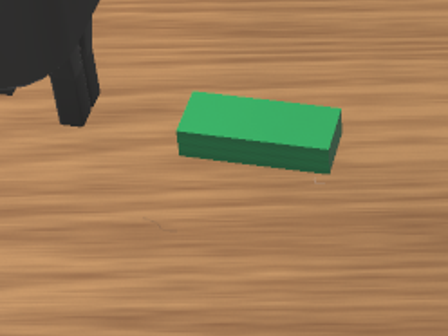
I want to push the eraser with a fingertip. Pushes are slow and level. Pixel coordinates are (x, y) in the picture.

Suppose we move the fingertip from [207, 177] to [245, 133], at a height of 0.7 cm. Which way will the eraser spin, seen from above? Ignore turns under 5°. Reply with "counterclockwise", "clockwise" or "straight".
clockwise
